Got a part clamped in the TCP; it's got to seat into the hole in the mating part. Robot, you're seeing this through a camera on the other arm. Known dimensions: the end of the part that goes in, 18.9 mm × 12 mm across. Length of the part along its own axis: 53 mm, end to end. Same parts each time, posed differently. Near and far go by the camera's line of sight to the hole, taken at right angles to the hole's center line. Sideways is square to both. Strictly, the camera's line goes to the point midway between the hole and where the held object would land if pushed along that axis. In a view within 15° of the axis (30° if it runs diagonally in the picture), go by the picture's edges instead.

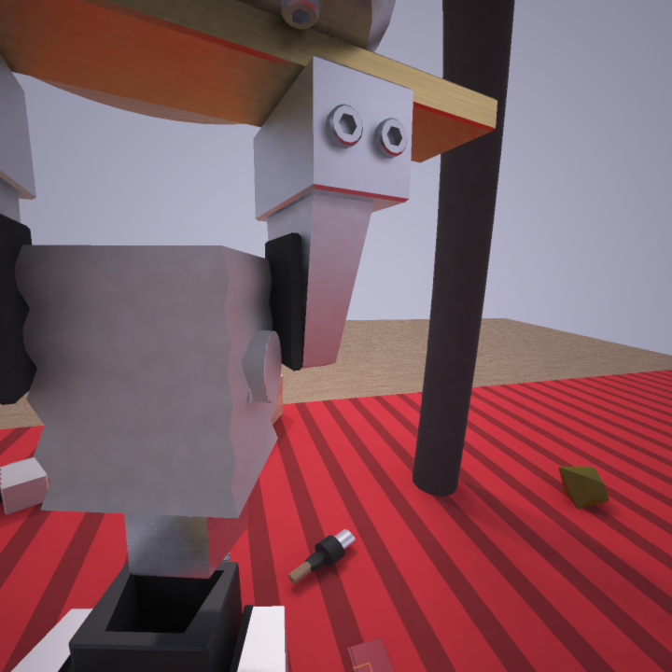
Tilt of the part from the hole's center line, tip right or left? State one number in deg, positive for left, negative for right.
+2.5
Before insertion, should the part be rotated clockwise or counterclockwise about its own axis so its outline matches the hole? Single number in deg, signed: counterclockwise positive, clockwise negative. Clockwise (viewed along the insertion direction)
+1.4
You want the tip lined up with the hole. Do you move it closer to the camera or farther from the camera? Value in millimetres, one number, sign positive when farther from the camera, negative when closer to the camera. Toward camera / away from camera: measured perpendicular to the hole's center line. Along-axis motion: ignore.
+3.9
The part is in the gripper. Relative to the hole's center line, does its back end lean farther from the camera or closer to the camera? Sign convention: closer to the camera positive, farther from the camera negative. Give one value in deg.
-2.8
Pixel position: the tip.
[187, 550]
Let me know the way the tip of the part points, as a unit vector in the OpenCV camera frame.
[-0.01, 0.99, 0.15]

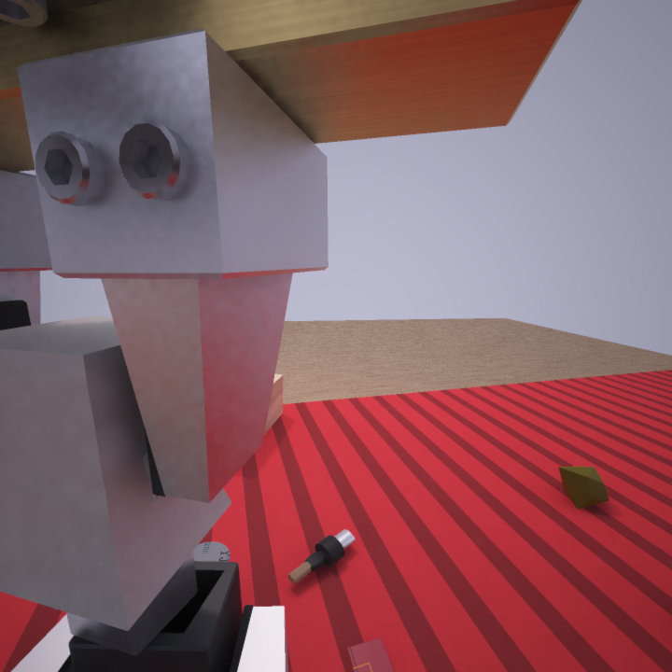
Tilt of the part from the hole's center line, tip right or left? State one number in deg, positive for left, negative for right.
0.0
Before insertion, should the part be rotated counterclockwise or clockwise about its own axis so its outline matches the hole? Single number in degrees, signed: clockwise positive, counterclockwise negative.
-12.9
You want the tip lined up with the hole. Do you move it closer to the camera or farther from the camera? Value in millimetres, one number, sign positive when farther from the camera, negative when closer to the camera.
+0.2
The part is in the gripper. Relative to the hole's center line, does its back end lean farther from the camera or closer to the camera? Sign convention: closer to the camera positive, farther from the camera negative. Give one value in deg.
0.0
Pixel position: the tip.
[132, 612]
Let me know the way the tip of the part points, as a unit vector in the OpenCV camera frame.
[0.01, 0.98, 0.21]

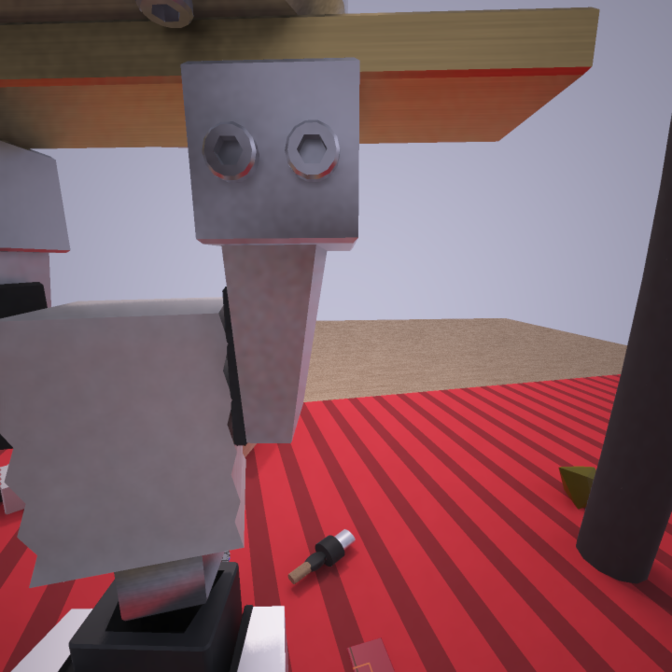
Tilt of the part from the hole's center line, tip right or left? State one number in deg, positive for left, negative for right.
0.0
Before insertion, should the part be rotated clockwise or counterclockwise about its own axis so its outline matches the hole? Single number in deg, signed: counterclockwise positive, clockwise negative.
-15.2
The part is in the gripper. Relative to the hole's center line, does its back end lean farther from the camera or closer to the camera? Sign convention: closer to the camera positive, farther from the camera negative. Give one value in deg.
0.0
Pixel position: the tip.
[173, 582]
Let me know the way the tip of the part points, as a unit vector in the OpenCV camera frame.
[0.01, 0.98, 0.21]

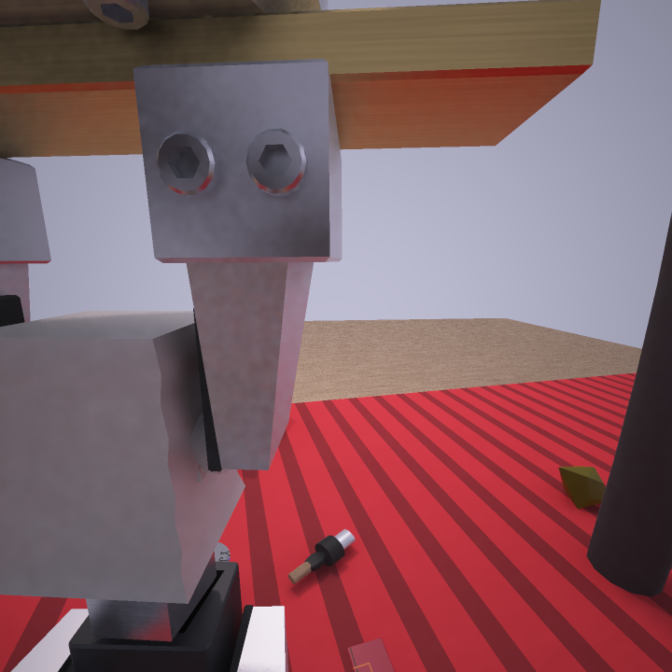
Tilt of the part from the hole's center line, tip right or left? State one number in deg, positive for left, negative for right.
0.0
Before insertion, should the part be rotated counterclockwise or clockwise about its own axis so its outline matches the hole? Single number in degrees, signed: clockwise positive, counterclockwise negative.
-1.5
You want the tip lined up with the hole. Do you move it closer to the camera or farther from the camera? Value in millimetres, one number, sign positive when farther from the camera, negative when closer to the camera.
+2.2
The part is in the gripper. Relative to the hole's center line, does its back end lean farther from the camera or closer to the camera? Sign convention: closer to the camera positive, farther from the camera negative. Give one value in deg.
0.0
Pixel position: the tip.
[153, 606]
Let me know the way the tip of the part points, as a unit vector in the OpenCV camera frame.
[0.01, 0.98, 0.21]
